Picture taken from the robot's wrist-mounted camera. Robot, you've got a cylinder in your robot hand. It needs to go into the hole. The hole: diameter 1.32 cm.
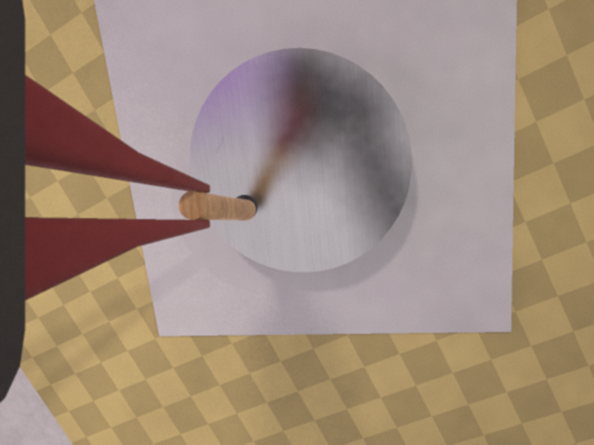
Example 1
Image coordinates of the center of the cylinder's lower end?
[245, 210]

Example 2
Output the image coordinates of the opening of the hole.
[245, 207]

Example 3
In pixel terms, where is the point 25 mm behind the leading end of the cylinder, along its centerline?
[229, 208]

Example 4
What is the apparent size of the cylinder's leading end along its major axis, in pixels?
20

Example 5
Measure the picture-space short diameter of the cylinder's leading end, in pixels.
20

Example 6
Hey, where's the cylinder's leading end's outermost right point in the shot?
[255, 210]

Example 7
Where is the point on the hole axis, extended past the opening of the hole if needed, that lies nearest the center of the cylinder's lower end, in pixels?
[239, 211]

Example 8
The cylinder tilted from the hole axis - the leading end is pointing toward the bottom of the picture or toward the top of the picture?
down

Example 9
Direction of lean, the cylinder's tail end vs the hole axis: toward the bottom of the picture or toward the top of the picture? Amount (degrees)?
15° up

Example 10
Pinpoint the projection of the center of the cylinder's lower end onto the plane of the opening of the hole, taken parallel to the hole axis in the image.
[251, 205]

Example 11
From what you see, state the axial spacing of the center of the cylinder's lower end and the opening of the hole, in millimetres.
9.9
